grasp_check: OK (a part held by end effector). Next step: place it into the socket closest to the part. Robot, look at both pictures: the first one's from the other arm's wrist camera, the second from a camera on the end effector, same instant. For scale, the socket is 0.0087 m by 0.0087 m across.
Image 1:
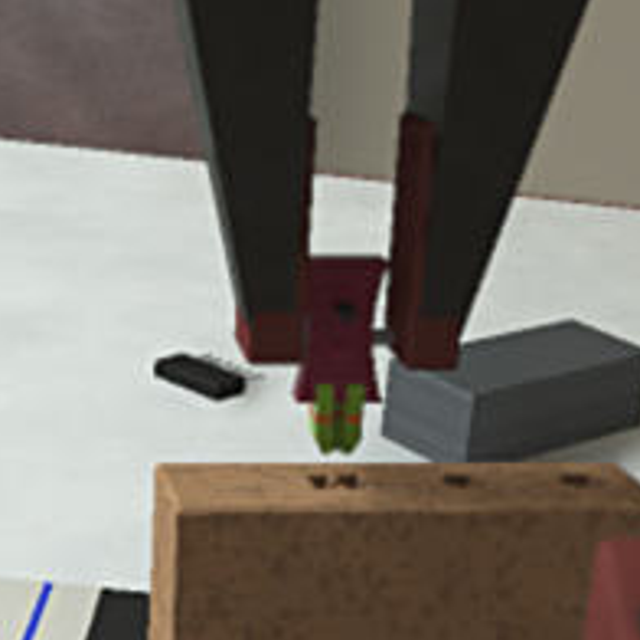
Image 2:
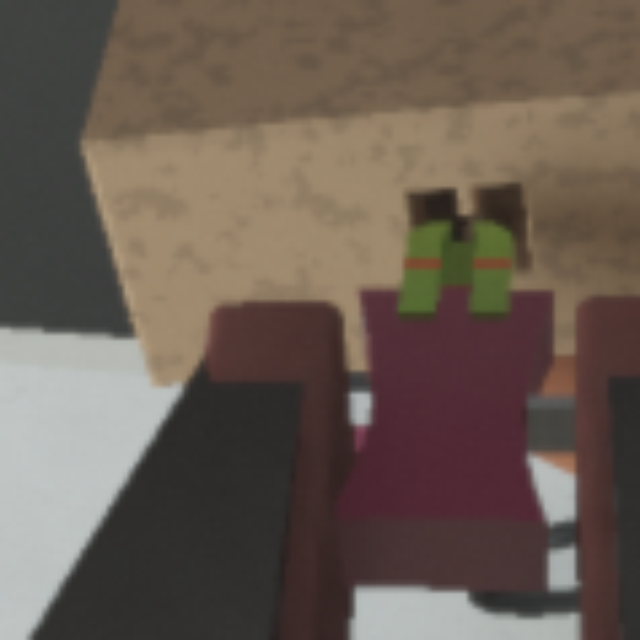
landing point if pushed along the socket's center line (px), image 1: (332, 477)
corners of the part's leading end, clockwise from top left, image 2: (429, 223), (494, 224), (496, 274), (432, 273)
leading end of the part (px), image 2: (463, 249)
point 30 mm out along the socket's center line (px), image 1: (350, 295)
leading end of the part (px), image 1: (334, 450)
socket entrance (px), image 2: (472, 234)
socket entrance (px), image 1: (337, 481)
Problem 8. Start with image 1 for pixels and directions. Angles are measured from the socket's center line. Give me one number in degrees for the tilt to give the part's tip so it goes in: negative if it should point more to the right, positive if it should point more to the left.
+2°
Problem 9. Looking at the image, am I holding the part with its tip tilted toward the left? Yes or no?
No
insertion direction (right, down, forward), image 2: [-0.01, -0.71, 0.70]
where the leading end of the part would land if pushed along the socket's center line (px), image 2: (464, 211)
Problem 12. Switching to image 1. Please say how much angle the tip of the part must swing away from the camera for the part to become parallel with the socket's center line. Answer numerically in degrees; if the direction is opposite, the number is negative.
0
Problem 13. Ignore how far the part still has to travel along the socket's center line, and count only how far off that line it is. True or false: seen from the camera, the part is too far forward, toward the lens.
False
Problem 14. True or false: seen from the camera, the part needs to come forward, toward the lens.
True
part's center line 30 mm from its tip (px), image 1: (341, 263)
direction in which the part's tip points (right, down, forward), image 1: [-0.02, 0.92, 0.39]
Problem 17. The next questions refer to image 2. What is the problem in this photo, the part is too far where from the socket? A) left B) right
A
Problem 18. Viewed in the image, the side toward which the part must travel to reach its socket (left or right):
Right
